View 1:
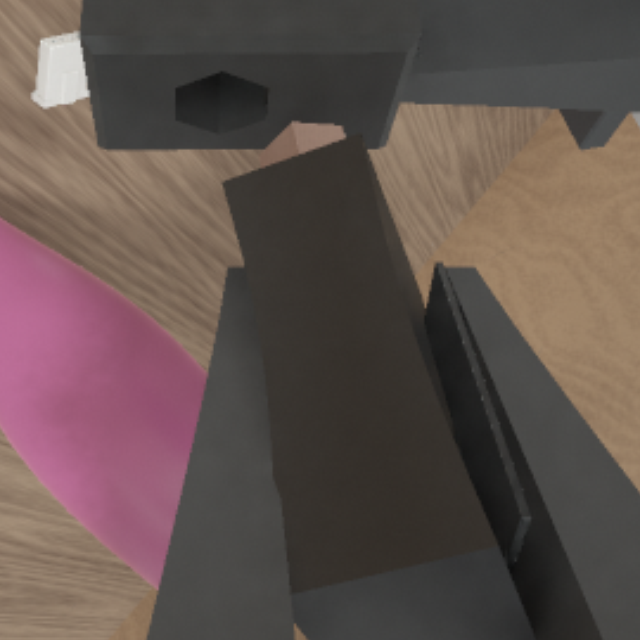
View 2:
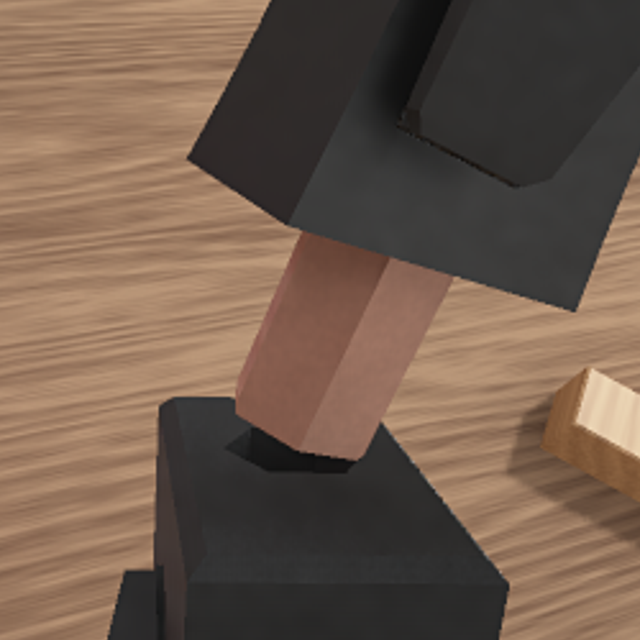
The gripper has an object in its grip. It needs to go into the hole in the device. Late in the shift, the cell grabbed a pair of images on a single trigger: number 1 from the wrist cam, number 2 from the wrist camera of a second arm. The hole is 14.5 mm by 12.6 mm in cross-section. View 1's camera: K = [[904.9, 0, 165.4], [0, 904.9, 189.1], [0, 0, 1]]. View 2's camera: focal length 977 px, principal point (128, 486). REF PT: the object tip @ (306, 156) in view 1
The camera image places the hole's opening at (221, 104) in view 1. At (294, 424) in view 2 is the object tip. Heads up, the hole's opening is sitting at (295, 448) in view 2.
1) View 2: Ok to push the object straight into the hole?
No. Swing the object's tail end 19 degrees left, pivoting on its tip. Roll it 22 degrees clockwise, as seen from its tail end. Shift the object 11.8 mm away from the camera. Then push it straight in.
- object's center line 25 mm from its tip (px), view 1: (340, 292)
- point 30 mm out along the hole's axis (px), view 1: (225, 308)
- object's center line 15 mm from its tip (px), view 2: (371, 260)
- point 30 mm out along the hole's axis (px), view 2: (325, 129)
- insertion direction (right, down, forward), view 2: [-0.02, 0.92, 0.39]
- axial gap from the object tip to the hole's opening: 6.7 mm
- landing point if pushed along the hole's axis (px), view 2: (288, 494)
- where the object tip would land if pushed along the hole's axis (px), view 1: (303, 116)

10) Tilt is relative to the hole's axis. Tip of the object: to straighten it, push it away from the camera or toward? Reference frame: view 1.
Toward
